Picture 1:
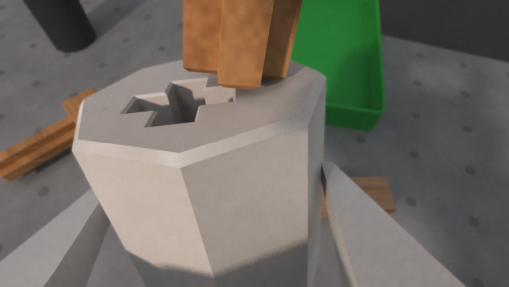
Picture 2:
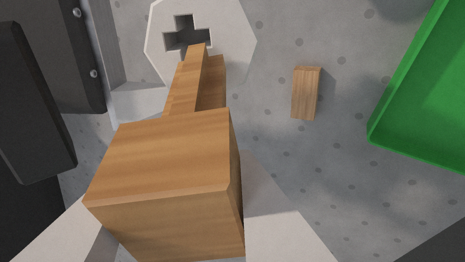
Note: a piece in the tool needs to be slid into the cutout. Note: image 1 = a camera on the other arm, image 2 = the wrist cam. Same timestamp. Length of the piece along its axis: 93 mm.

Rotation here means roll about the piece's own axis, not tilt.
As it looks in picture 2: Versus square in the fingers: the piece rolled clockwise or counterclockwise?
counterclockwise
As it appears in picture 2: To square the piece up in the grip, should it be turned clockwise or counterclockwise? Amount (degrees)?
clockwise, 6 degrees
